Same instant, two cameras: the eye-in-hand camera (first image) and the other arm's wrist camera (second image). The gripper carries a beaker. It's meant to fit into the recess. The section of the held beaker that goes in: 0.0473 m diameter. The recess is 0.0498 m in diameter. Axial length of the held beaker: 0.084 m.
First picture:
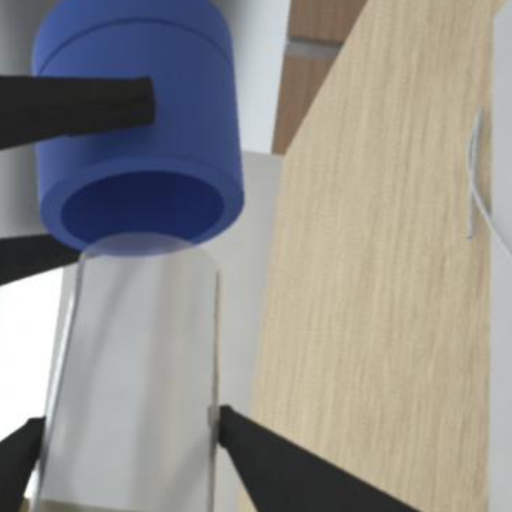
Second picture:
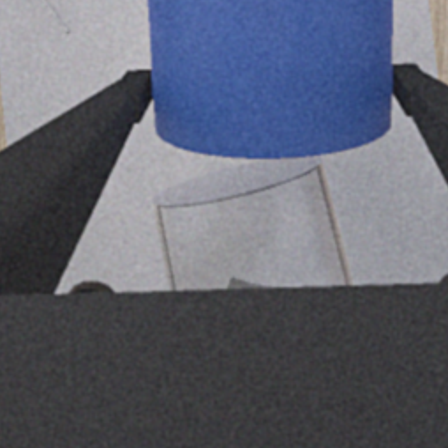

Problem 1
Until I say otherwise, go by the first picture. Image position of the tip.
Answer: (150, 278)
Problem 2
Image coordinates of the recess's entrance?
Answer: (142, 217)
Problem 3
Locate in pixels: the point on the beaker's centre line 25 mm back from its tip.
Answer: (142, 349)
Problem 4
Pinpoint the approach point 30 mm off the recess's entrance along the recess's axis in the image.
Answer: (148, 313)
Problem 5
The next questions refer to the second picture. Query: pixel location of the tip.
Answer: (237, 177)
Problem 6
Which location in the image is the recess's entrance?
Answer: (273, 122)
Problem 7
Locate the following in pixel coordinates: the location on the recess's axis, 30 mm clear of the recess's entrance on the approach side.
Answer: (276, 228)
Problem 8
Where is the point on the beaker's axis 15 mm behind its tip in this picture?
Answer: (249, 231)
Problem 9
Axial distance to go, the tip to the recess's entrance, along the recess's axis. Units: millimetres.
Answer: 15.8 mm
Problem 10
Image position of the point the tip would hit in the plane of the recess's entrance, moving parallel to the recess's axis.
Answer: (235, 121)
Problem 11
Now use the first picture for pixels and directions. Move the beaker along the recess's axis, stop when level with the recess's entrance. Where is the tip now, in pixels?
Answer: (147, 231)
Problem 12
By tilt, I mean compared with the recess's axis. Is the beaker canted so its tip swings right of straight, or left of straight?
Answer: Right
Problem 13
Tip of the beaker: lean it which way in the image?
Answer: Left
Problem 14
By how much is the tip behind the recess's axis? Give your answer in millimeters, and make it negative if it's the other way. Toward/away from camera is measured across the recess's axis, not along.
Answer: 10.2
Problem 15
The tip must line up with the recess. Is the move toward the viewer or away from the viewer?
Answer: toward
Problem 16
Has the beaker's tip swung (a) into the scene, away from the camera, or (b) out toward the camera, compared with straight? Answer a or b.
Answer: a
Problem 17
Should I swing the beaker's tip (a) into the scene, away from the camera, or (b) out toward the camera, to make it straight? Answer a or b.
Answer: b
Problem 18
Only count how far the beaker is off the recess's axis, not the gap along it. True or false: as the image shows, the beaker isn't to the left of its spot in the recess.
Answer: True
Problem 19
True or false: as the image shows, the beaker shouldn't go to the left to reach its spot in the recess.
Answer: False
